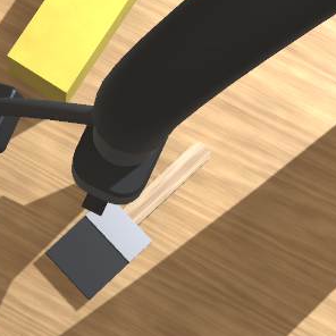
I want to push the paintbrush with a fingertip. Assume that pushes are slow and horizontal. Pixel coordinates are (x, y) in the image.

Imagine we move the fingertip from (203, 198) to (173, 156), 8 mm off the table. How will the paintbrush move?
It slides, and turns counterclockwise by about 15° (seen from above).

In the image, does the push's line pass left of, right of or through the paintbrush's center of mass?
Right of it

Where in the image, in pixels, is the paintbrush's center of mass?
(122, 224)

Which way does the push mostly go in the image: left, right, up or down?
up
